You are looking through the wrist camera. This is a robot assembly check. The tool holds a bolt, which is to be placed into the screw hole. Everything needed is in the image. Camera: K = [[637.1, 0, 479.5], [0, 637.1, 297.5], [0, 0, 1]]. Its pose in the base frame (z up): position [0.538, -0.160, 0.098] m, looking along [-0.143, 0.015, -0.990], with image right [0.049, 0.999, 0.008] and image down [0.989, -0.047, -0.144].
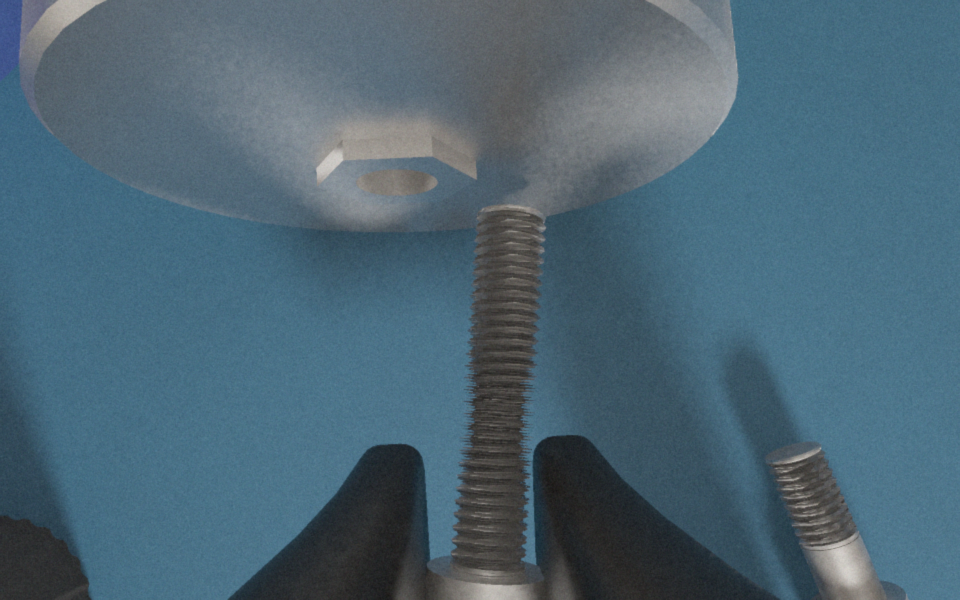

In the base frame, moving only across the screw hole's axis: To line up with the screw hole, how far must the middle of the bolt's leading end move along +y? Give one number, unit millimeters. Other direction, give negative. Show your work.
Move right ≈ -12.2 mm, along [0.00, 1.00, -0.02]
Move farther from the camera ≈ -5.4 mm, along [0.00, -0.02, -1.00]
y: -12.2 × 1.0 + -5.4 × -0.02 = -12.1 mm
Answer: -12.1
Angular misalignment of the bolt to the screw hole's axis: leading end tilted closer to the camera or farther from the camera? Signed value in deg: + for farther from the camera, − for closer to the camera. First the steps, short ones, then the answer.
If it were straight, the bolt would be seen about 75° from end-on
It's seen about 72° from end-on
Its rear end leans 75 - 72 = 3° closer to the camera, so its leading end points farther from the camera
Answer: 3
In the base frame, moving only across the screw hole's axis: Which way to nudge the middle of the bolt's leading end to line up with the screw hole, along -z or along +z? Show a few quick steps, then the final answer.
Move right ≈ -12.2 mm, along [0.00, 1.00, -0.02]
Move farther from the camera ≈ -5.4 mm, along [0.00, -0.02, -1.00]
z: -12.2 × -0.02 + -5.4 × -1.0 = 5.6 mm
Answer: +z
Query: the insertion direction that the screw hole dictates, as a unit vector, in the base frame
[-1.00, 0.00, 0.00]
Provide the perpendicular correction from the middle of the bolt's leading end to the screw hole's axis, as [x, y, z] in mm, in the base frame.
[0.0, -12.1, 5.6]
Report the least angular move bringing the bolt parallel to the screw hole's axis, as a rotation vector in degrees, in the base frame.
[0, 2, 7]
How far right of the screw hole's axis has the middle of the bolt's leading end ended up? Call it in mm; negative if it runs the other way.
12.2
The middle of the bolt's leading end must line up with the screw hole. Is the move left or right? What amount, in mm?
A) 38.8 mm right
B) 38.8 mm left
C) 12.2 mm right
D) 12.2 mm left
D
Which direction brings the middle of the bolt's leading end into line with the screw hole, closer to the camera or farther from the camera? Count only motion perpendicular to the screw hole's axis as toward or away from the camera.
closer
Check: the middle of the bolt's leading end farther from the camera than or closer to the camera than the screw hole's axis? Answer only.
farther
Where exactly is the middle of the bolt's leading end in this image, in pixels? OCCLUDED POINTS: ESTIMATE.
(511, 215)
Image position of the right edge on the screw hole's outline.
(437, 181)
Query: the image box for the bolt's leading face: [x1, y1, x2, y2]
[477, 203, 545, 225]
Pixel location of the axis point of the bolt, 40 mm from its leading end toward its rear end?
(485, 592)
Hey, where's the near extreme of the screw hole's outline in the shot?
(392, 169)
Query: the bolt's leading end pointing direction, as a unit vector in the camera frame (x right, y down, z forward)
[0.07, -0.98, 0.18]
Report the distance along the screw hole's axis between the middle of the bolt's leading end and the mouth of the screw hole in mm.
2.4 mm
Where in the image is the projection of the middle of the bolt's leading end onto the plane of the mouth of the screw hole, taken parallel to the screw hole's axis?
(510, 194)
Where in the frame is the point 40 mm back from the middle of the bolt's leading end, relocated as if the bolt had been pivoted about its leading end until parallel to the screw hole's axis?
(532, 589)
